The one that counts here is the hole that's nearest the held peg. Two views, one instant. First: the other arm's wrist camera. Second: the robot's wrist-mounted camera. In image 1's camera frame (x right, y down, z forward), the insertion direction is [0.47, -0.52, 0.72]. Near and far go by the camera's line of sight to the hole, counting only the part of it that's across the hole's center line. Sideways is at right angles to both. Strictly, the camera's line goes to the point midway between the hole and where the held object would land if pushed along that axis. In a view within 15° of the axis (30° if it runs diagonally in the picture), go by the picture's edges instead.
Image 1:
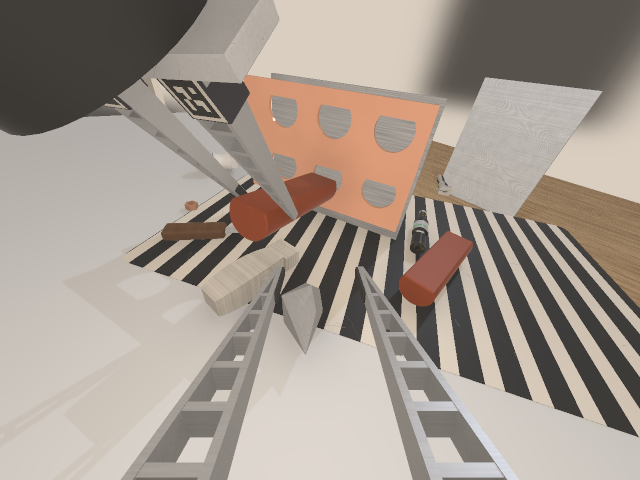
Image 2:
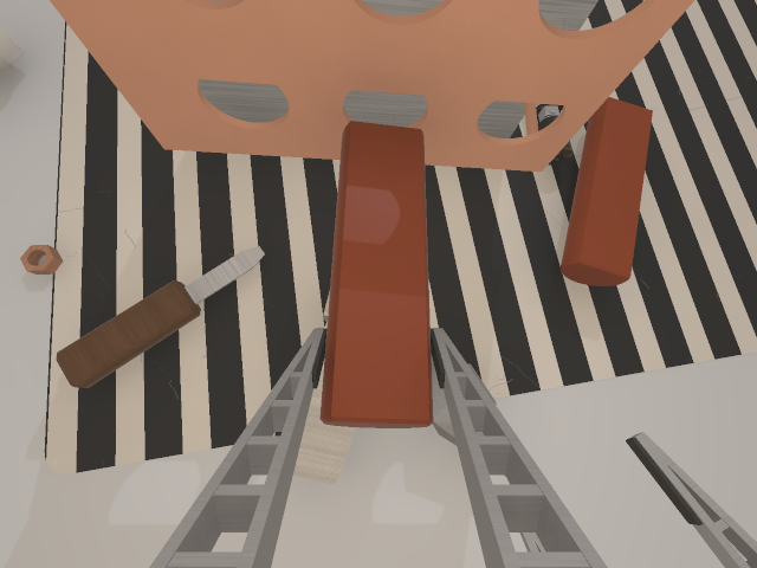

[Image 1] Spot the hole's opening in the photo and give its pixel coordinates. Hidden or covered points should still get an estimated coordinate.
(327, 177)
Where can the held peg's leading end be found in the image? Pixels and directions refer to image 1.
(322, 185)
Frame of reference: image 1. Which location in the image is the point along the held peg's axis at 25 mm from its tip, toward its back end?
(309, 191)
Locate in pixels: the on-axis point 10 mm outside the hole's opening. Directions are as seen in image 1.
(322, 180)
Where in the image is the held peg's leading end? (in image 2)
(383, 140)
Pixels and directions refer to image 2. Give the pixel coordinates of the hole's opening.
(385, 110)
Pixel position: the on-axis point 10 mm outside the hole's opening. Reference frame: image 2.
(384, 133)
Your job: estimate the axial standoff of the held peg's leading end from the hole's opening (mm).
9.4 mm
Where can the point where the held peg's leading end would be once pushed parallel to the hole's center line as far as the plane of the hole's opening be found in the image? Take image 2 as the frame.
(383, 119)
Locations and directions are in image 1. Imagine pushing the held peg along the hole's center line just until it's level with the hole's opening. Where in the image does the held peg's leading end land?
(326, 181)
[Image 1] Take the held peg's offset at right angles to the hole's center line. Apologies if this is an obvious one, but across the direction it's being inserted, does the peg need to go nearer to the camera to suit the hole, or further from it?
nearer
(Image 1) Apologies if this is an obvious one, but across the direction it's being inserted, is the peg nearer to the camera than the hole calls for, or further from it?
further
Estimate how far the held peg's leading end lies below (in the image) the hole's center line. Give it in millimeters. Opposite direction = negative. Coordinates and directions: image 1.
3.1
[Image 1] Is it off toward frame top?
No
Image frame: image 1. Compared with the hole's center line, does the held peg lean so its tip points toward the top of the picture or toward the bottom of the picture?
down
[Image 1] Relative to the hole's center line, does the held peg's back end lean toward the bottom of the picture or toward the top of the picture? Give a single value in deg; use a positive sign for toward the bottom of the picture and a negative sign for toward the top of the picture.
-6
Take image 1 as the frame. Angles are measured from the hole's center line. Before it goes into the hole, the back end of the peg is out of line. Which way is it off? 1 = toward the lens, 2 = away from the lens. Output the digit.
1
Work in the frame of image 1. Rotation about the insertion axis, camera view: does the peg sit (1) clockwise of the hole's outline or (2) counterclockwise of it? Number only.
1
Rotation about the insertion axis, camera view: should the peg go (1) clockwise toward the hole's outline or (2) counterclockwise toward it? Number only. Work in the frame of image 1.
2
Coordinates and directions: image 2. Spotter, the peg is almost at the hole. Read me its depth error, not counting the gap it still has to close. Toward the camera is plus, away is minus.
-4.9 mm
